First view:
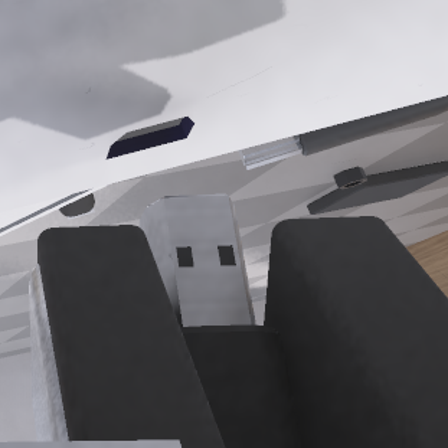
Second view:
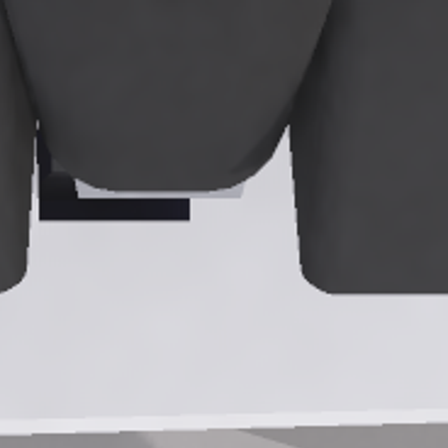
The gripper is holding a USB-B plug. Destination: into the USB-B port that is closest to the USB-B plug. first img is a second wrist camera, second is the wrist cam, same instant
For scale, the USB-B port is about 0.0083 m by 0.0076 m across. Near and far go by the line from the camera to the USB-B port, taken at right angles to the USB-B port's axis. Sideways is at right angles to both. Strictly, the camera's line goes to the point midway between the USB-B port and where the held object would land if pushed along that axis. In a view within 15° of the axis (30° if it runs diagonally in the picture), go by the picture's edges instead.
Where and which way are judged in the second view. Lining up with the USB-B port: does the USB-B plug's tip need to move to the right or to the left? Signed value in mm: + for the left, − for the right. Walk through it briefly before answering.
Tip at (159, 121), USB-B port at (113, 148)
Gap along the axis ≈ 7.4 mm
Pushed straight in, it lands at (129, 147)
Its miss has a component of 15.9 px to the right
Scale that way ≈ 18.31 px/mm
Offset = 15.9 / 18.31 = 0.9 mm
Answer: 0.9
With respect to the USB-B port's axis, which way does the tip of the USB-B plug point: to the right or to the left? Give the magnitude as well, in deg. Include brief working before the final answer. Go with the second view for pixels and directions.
Tip at (159, 121)
10 mm back along its center line: (161, 63)
If it were straight, that would be at (212, 78)
The difference has a component of 48.9 px to the left
At about 22.64 px/mm, that's 48.9 / 22.64 = 2.2 mm
Its tail end leans asin(2.2 / 10) = 13° that way, so its tip points to the right
Answer: 13° right
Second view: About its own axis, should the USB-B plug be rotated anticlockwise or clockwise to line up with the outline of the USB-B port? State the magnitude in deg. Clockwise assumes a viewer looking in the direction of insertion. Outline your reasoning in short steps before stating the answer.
Across its tip, its midline runs from (78, 121) to (241, 121)
Matched to the USB-B port, that would run from (78, 124) to (241, 119)
So it's rolled about 2° clockwise
Answer: 2° anticlockwise
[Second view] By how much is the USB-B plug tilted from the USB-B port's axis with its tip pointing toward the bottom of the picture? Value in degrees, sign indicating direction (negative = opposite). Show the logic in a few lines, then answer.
Tip at (159, 121)
10 mm back along its center line: (161, 63)
If it were straight, that would be at (212, 78)
The difference has a component of 14.0 px toward the top of the picture
At about 24.6 px/mm, that's 14.0 / 24.6 = 0.6 mm
Its tail end leans asin(0.6 / 10) = 3° that way, so its tip points toward the bottom of the picture
Answer: 3
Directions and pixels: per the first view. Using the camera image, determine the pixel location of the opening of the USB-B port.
(151, 137)
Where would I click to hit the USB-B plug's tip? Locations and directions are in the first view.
(187, 206)
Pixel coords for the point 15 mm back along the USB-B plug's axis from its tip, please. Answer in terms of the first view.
(214, 372)
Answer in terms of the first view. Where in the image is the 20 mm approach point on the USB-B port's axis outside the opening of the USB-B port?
(229, 344)
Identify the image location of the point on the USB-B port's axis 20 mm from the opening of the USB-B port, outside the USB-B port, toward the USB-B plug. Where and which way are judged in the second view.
(208, 65)
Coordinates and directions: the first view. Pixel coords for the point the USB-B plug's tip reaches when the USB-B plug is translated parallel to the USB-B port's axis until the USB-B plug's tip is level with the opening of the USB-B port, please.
(160, 134)
